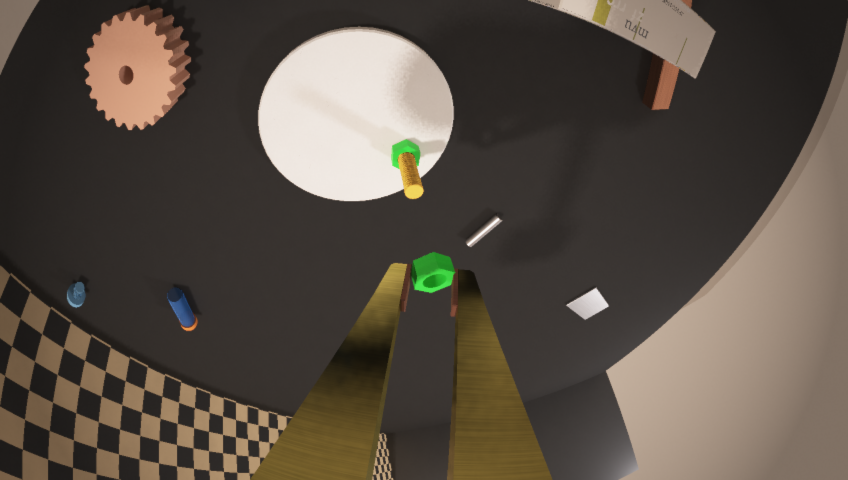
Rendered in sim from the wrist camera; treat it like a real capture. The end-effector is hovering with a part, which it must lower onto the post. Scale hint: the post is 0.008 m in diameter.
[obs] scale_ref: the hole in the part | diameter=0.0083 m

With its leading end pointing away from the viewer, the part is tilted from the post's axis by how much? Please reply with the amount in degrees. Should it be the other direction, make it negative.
-1
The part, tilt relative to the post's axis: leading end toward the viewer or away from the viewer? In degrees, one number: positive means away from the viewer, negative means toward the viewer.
-1
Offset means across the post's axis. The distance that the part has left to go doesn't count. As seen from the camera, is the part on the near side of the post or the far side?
far
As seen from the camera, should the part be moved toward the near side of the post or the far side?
near
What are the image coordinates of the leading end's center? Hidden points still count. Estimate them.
(430, 264)
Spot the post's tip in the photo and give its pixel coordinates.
(414, 192)
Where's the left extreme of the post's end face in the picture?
(405, 194)
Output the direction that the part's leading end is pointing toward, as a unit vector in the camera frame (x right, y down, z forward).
[-0.22, -0.75, 0.62]
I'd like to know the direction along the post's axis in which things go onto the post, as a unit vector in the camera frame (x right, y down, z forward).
[-0.18, -0.75, 0.63]
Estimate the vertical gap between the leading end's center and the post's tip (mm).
34.7 mm
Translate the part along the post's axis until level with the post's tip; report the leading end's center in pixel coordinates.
(414, 197)
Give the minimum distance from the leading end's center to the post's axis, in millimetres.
3.0 mm
